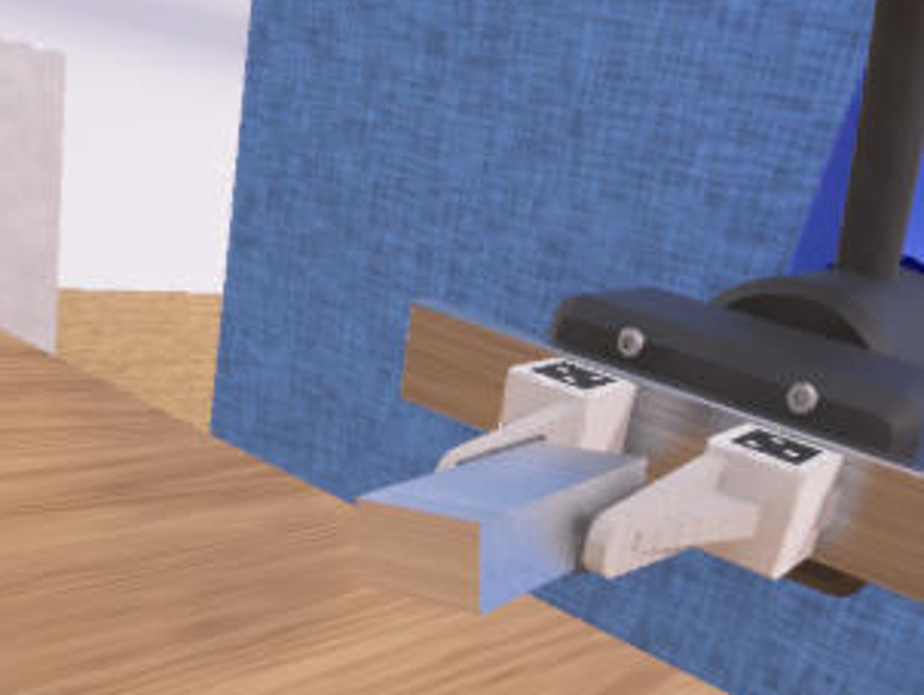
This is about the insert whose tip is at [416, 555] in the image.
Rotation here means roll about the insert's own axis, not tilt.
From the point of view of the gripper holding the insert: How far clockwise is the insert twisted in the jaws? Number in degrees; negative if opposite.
11.2
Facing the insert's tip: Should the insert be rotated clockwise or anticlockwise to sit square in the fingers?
clockwise
